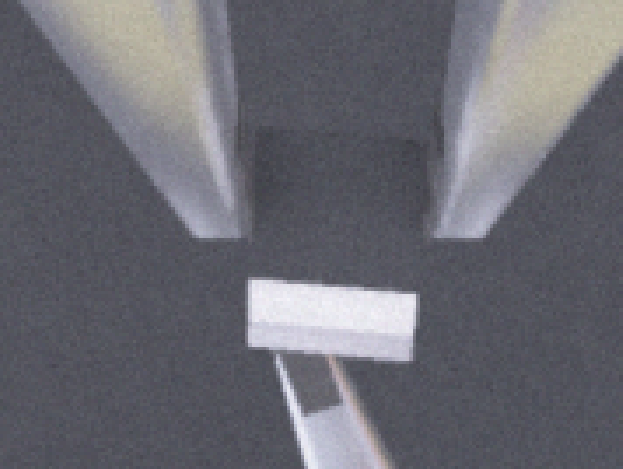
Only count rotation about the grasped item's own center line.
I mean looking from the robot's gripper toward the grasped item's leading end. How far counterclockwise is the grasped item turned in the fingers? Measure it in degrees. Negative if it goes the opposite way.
-6
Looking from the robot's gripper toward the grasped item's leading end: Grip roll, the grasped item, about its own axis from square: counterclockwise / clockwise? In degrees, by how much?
clockwise, 6°
